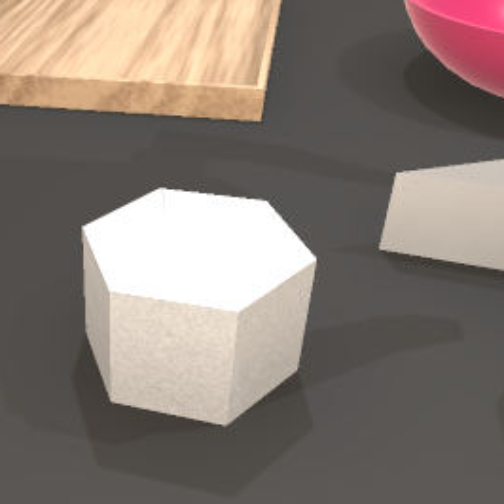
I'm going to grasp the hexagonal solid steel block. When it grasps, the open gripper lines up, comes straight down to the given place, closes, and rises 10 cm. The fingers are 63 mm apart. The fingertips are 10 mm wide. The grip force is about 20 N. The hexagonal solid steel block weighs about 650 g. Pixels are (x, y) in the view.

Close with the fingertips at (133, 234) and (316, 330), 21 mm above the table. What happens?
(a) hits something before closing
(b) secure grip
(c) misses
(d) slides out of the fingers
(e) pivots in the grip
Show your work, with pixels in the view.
Way in: clear.
The fingers overlap it by 15 mm from their tips.
Width at the pads: 51 mm
Once gripped, the pads press on it head-on.
Weight: about 650 g
Center of mass: (190, 298), 9 mm horizontally from the middle of where it's gripped
The pads can hold that.
Answer: b
